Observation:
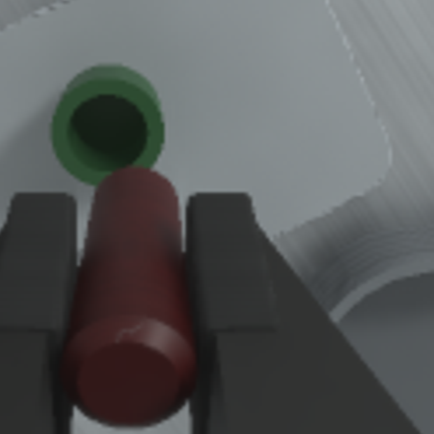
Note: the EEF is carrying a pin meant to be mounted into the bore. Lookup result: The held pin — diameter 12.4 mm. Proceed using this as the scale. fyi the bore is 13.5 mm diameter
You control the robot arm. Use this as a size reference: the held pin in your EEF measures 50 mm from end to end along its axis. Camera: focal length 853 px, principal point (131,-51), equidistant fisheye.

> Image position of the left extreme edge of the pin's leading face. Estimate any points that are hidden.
(104,202)
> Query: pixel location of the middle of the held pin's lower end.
(135,203)
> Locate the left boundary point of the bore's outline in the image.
(67,131)
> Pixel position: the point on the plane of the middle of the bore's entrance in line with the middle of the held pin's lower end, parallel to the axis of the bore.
(135,161)
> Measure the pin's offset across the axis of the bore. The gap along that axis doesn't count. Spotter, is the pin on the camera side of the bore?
No
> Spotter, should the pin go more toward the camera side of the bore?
Yes
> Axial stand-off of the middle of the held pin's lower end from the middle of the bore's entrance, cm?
Unclear from nearly end-on: probably 1.7 to 3.2 cm. A side view would settle it.
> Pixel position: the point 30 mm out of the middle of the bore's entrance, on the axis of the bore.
(101,189)
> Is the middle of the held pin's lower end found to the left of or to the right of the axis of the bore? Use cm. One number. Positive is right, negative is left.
0.5
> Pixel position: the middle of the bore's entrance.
(107,133)
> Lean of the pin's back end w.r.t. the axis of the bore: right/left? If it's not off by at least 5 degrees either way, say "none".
none
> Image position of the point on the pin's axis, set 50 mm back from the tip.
(128,382)
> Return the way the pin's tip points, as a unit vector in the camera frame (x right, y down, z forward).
[0.02, -0.04, 1.00]
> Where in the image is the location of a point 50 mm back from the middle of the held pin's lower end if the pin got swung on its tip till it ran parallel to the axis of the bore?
(138,382)
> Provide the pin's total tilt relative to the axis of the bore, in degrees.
1 degree
